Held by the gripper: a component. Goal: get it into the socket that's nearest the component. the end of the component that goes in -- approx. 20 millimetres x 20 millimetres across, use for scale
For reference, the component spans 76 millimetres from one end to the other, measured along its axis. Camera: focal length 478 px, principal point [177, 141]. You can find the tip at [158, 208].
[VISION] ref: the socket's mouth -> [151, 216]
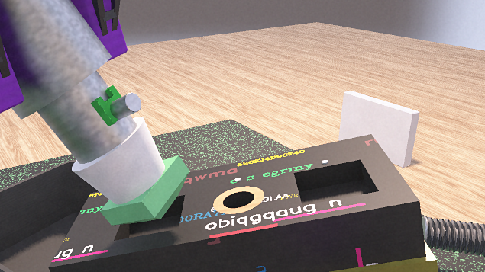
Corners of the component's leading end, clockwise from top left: [156, 199], [178, 194], [161, 218], [138, 222]
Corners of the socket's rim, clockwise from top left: [127, 206], [185, 194], [178, 228], [113, 240]
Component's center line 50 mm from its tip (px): [50, 70]
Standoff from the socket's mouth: 5 mm
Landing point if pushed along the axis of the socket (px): [163, 223]
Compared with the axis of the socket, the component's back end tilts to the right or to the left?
Left
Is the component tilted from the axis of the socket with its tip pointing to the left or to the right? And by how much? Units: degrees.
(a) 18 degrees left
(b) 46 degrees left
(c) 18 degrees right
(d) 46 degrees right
c
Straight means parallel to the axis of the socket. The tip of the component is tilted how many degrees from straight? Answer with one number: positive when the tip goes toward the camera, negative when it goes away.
+4°
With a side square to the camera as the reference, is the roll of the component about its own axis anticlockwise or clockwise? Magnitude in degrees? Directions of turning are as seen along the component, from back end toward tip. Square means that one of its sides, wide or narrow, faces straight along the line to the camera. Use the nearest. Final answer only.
Anticlockwise, 35 degrees
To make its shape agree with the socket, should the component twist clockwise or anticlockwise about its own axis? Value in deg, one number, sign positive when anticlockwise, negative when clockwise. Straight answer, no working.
+29
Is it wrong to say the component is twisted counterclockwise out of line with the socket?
Yes
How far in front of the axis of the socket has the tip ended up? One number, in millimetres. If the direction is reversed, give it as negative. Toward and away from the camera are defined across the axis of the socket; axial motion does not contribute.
+7
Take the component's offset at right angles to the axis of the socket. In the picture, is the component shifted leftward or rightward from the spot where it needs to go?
It's shifted rightward.
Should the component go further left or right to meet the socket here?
left
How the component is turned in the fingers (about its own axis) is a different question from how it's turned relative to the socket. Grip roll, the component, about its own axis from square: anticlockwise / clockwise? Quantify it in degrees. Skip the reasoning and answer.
Clockwise, 1 degree
